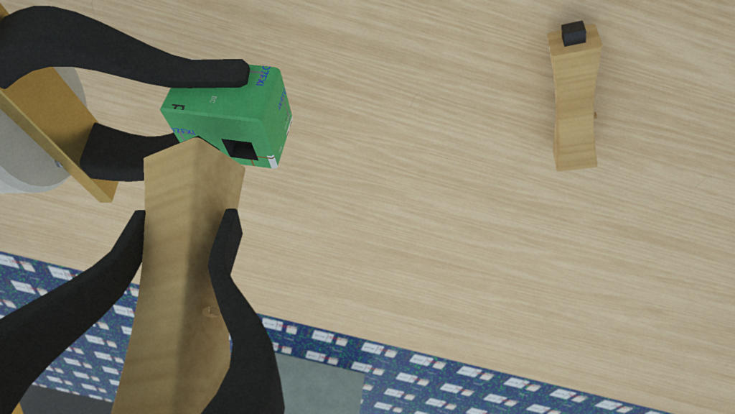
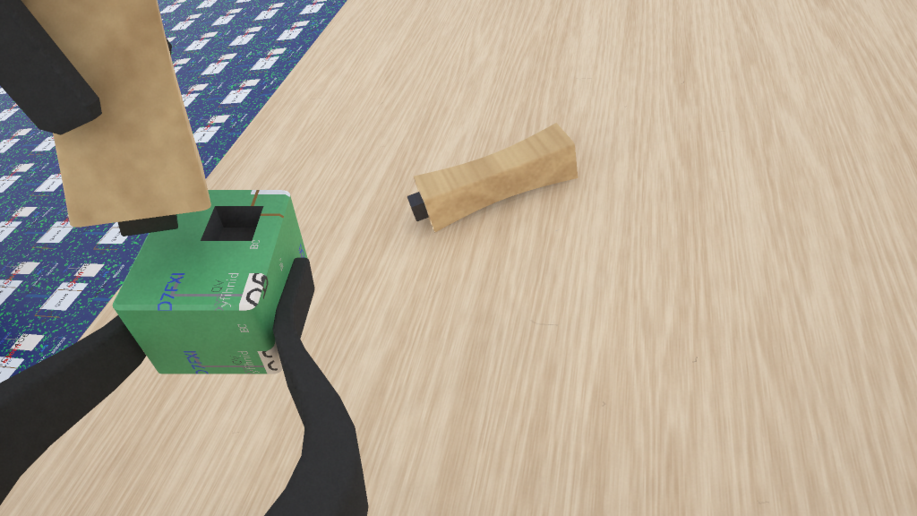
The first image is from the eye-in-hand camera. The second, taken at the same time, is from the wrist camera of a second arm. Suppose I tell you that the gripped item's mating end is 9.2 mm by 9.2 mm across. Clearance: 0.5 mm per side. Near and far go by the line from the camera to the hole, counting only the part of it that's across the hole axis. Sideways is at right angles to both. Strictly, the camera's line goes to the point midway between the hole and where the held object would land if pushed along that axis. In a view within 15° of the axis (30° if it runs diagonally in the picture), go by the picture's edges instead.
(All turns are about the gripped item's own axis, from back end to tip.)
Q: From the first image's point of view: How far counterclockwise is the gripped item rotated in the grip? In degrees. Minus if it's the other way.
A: 26
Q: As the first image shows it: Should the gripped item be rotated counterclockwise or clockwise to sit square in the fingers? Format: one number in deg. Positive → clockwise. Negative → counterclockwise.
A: 26
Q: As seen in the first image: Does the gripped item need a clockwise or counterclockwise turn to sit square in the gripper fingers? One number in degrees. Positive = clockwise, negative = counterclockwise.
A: 26
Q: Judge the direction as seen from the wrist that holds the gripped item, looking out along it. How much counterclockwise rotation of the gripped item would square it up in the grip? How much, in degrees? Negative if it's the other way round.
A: -26
